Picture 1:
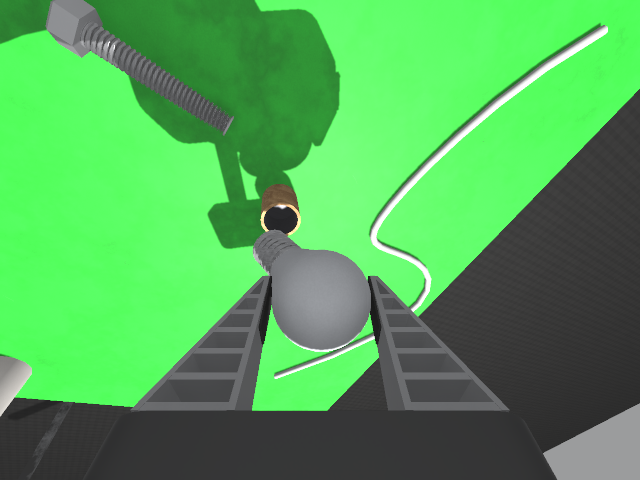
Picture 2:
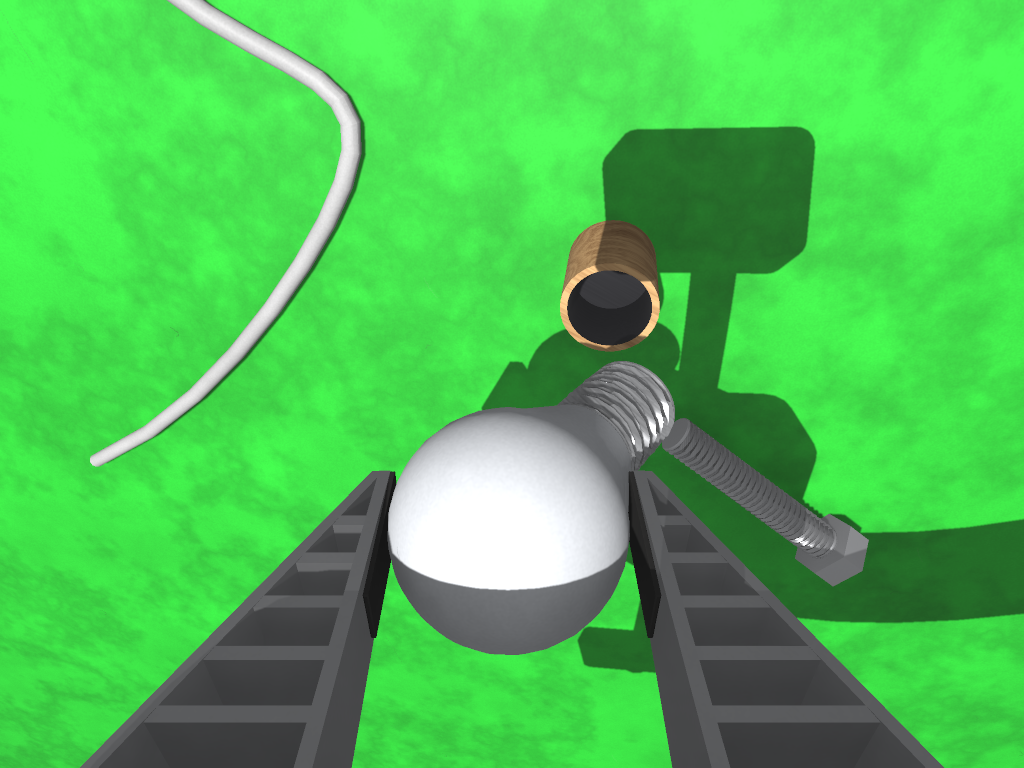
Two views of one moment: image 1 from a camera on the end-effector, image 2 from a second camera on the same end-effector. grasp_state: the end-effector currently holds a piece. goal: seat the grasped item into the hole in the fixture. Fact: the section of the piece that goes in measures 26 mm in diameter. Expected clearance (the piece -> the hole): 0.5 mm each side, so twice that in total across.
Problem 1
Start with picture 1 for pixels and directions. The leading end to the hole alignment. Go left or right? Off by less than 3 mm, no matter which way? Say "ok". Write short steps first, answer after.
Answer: Leading end at (269, 246), hole at (280, 220)
Gap along the axis ≈ 42.2 mm
Pushed straight in, it lands at (270, 215)
Its miss has a component of 10.6 px left
Scale that way ≈ 1.28 px/mm
Offset = 10.6 / 1.28 = 8.3 mm
Answer: Right
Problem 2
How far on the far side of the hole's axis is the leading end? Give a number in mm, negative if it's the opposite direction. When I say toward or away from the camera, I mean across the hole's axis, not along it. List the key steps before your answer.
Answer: Picture 1: leading end at (269, 246), hole at (280, 220)
Picture 2: leading end at (633, 401), hole at (609, 309)
Let g be the gap along the axis, d the offset away from picture 1's camera, and s the offset to the right in picture 1
s ≈ -8.3 mm
In picture 1 it looks 16.6 mm out along the axis: 0.5 g + 0.87 d + 0.03 s = 16.6
In picture 2 it looks 24.5 mm out along the axis: 0.47 g - 0.88 d - 0.09 s = 24.5
Solving: g = 41.8 mm, d = -4.7 mm
Answer: -4.7
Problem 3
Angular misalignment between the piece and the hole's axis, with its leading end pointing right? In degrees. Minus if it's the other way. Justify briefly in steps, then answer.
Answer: Leading end at (269, 246)
50 mm back along its center line: (313, 291)
If it were straight, that would be at (269, 303)
The difference has a component of 45.0 px right
At about 1.93 px/mm, that's 45.0 / 1.93 = 23.3 mm
Its tail end leans asin(23.3 / 50) = 28° that way, so its leading end points left
Answer: -28
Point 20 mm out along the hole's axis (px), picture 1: (281, 233)
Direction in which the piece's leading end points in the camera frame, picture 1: [-0.59, -0.46, 0.66]
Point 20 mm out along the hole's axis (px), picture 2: (607, 341)
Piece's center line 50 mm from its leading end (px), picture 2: (526, 508)
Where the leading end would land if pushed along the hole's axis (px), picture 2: (632, 325)
